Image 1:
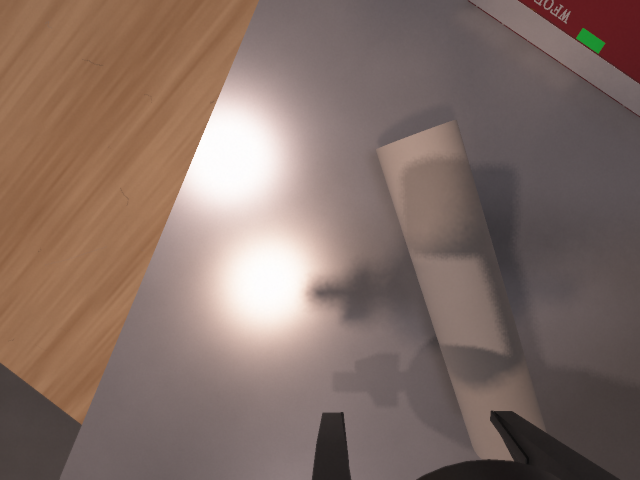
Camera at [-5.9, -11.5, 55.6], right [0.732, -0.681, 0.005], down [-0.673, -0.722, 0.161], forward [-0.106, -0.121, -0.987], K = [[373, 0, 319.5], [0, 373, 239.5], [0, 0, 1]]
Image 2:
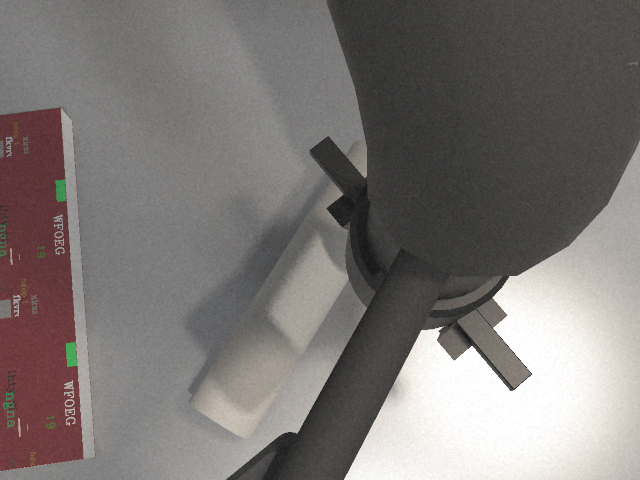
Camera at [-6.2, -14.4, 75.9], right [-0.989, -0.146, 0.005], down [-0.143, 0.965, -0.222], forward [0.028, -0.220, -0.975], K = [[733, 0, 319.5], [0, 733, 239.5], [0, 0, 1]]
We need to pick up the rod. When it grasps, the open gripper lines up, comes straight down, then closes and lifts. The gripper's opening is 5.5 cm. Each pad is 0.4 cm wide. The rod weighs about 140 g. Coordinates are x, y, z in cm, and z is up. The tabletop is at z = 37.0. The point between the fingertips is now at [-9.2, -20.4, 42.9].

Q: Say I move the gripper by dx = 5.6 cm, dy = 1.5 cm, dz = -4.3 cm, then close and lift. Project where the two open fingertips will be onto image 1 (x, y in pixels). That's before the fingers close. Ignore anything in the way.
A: [404, 263] and [521, 262]

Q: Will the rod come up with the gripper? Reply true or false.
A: true

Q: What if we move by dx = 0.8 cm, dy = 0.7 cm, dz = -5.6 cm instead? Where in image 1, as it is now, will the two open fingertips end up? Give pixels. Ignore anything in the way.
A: [338, 330] and [445, 329]

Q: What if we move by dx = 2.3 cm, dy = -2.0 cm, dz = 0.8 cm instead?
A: [430, 427] and [586, 426]

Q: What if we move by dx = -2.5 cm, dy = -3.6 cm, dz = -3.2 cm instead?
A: [351, 456] and [466, 455]

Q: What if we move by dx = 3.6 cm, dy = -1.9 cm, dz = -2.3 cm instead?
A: [431, 359] and [559, 359]
